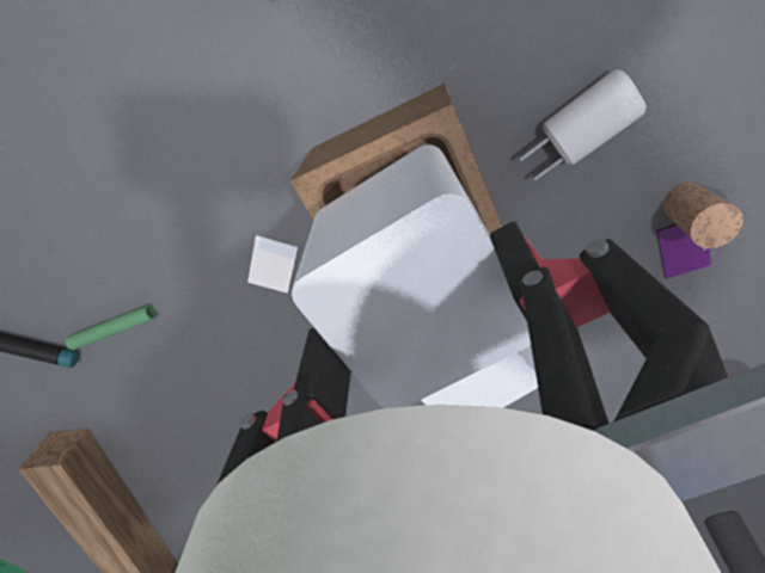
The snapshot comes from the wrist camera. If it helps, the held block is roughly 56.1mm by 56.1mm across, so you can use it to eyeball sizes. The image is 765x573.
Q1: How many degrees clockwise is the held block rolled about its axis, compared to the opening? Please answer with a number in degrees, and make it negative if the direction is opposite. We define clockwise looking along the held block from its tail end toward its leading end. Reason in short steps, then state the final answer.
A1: Across its leading end, its midline runs from (348, 271) to (470, 200)
Matched to the opening, that would run from (344, 265) to (473, 207)
So it's rolled about 6° counterclockwise
Answer: -6
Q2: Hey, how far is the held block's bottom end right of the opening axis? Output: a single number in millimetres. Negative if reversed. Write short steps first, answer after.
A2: Leading end at (407, 237), opening at (405, 221)
Gap along the axis ≈ 22.5 mm
Pushed straight in, it lands at (408, 215)
Its miss has a component of 3.1 px right
Scale that way ≈ 2.3 px/mm
Offset = 3.1 / 2.3 = 1.3 mm
Answer: 1.3
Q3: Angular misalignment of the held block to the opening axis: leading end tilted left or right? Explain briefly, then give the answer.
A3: Leading end at (407, 237)
50 mm back along its center line: (416, 299)
If it were straight, that would be at (404, 305)
The difference has a component of 11.4 px right
At about 3.24 px/mm, that's 11.4 / 3.24 = 3.5 mm
Its tail end leans asin(3.5 / 50) = 4° that way, so its leading end points left
Answer: left
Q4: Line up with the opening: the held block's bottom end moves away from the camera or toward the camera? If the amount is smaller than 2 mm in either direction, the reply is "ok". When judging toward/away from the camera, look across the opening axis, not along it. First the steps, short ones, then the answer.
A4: Leading end at (407, 237), opening at (405, 221)
Gap along the axis ≈ 22.5 mm
Pushed straight in, it lands at (408, 215)
Its miss has a component of 5.4 px toward the camera
Scale that way ≈ 2.13 px/mm
Offset = 5.4 / 2.13 = 2.5 mm
Answer: away
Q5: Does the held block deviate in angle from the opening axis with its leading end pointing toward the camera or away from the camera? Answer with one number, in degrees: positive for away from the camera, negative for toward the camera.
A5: 3
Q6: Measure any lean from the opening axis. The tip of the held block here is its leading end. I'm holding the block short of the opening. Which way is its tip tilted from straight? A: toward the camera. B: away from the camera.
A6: B
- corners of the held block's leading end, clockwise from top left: (307, 217), (433, 138), (502, 256), (385, 320)
